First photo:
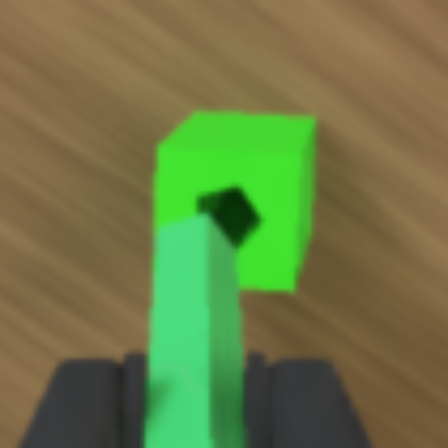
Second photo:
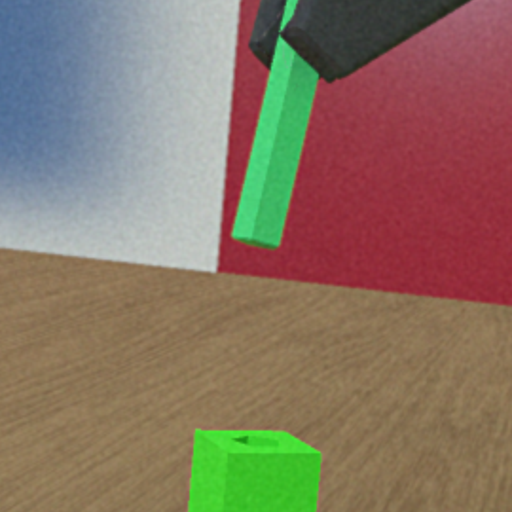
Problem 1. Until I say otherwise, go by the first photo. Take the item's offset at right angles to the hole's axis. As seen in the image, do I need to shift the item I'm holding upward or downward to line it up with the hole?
downward
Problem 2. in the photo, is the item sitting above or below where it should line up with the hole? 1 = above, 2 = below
1
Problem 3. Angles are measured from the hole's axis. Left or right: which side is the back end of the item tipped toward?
Right
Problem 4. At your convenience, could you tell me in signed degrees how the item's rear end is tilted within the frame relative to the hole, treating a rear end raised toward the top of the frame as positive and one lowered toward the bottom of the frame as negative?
-12°
